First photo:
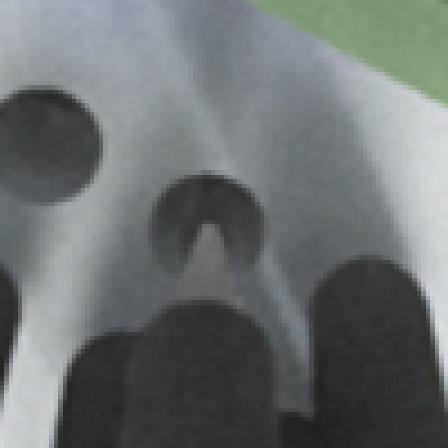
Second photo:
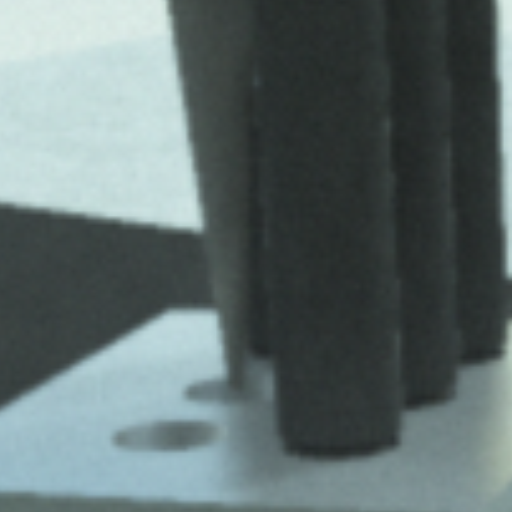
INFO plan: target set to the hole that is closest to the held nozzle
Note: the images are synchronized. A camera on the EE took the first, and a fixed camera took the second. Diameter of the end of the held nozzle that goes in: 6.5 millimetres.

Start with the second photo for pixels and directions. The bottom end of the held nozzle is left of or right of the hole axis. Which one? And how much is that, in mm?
0 mm

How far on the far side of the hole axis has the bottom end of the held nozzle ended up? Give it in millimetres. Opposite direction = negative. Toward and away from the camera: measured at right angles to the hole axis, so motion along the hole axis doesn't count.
0

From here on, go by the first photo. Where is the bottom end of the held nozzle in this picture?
(209, 232)

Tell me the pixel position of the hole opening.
(207, 231)

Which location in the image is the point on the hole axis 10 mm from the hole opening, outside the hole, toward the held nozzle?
(206, 272)

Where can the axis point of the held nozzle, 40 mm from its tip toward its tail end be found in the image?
(200, 422)

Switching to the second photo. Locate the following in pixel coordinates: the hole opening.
(237, 389)

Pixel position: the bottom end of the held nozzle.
(237, 387)

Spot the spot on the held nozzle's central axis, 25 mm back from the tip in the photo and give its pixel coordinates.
(214, 46)

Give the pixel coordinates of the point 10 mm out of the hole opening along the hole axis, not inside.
(228, 256)

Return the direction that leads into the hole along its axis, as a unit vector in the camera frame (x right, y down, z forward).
[0.04, 0.94, 0.34]

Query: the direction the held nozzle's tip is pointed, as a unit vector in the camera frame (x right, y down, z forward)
[0.04, 0.94, 0.34]

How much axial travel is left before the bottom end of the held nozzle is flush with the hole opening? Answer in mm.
0 mm

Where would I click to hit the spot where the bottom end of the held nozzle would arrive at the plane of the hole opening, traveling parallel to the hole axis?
(237, 389)

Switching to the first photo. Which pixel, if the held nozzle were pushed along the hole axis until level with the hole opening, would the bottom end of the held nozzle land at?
(209, 231)
